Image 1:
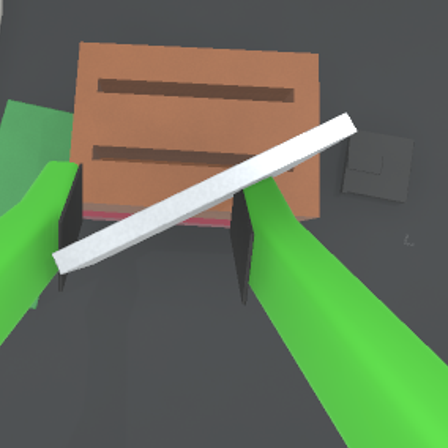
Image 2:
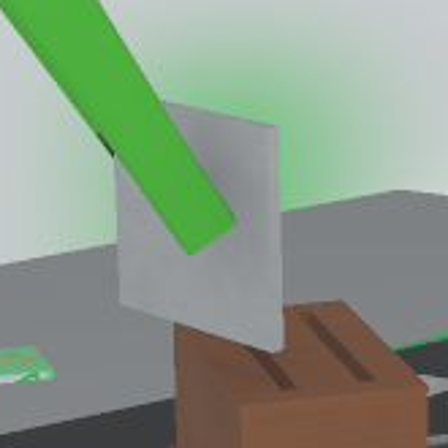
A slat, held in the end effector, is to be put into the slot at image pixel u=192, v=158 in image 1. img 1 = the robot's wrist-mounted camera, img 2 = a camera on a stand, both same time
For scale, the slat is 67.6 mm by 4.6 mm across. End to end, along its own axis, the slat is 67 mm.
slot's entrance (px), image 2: (259, 352)
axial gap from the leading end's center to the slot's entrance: 10 mm
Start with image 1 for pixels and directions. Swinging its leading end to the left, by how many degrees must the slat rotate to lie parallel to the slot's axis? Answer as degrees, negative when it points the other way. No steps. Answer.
0.0
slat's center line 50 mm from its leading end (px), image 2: (194, 166)
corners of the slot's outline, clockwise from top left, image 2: (223, 319), (238, 317), (298, 389), (281, 390)
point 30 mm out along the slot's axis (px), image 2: (257, 258)
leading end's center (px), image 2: (199, 326)
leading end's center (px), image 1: (188, 210)
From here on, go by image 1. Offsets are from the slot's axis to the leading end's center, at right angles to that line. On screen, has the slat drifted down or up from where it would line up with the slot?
Down
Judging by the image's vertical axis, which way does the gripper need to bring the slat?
Up
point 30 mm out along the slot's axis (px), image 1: (198, 142)
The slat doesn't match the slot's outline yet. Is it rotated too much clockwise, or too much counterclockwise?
It's rotated too much counterclockwise.
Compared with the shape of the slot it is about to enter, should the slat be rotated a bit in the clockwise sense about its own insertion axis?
Yes
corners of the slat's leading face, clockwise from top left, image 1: (88, 250), (279, 158), (286, 170), (94, 264)
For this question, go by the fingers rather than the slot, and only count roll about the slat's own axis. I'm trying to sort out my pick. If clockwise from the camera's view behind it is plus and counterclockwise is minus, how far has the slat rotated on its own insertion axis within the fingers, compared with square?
-29.0°
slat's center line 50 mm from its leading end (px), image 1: (200, 198)
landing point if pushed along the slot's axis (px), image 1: (186, 212)
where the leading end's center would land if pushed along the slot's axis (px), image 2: (200, 357)
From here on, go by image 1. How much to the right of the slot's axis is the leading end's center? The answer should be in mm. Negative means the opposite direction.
-2
